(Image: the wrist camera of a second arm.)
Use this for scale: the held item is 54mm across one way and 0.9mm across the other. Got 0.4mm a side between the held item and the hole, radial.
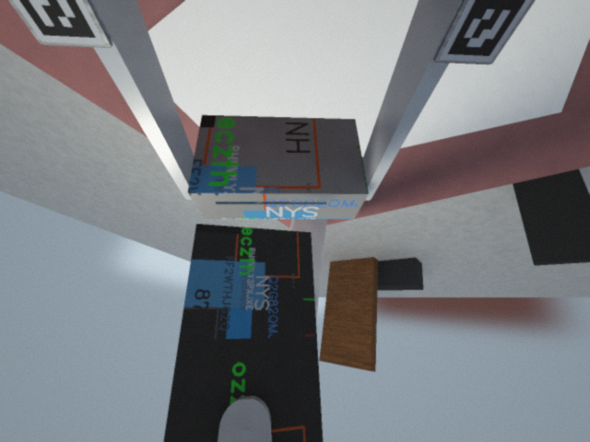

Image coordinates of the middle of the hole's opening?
(272, 203)
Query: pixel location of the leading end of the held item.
(256, 228)
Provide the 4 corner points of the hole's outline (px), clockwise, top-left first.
(216, 202), (325, 202), (325, 204), (217, 203)
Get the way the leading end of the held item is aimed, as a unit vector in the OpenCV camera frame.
[-0.03, -0.91, 0.42]
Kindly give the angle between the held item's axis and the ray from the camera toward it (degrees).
66
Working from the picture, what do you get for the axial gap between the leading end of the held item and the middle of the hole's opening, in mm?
13
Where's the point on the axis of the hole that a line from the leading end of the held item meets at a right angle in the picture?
(271, 227)
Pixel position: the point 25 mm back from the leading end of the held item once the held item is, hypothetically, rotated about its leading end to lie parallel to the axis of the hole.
(254, 280)
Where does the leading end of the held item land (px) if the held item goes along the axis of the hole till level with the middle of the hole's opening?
(257, 203)
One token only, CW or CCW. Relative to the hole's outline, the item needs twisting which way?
CCW
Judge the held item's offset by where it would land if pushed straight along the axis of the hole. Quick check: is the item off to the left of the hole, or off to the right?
It's off to the left.
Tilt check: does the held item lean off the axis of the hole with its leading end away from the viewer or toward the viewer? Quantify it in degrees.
1° toward
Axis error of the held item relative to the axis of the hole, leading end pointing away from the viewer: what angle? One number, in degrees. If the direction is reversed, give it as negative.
-1
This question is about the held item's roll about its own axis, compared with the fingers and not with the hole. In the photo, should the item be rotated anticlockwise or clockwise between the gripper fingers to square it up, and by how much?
It should be rotated 12° anticlockwise between the fingers.
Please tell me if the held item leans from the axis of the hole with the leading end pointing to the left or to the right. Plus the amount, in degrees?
0°
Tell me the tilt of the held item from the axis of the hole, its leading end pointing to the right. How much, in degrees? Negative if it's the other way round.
0
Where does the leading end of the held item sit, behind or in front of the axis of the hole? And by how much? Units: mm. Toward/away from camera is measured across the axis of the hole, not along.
1 mm behind
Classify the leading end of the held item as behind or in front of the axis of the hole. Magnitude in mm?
1 mm behind
